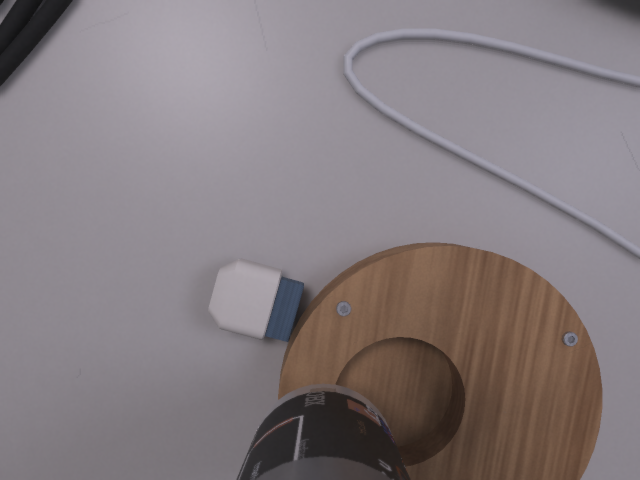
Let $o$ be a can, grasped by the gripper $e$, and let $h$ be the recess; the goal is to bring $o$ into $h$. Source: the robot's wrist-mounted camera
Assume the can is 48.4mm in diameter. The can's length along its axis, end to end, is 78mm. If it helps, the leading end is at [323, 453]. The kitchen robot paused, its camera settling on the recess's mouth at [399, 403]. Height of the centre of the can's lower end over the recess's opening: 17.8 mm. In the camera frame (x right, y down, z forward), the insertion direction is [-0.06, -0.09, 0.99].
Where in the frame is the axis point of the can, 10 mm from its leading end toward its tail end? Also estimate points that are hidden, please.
[323, 466]

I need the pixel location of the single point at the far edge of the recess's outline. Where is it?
[417, 463]

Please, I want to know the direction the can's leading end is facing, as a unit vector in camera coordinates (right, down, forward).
[0.00, 0.04, 1.00]

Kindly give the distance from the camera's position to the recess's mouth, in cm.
18.8 cm

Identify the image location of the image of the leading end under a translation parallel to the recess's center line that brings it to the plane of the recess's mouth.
[320, 428]

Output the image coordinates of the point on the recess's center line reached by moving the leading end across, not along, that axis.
[410, 424]

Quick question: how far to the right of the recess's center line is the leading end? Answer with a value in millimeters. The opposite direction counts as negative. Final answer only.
-31.5

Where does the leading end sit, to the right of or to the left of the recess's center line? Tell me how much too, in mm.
31.5 mm left

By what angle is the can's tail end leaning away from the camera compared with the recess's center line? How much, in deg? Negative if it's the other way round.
-8

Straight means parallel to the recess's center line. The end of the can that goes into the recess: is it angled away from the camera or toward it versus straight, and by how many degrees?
Away from the camera, 8°

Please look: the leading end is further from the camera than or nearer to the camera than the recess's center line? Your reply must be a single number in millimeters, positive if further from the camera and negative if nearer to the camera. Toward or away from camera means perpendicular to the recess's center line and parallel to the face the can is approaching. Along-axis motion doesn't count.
+0.4
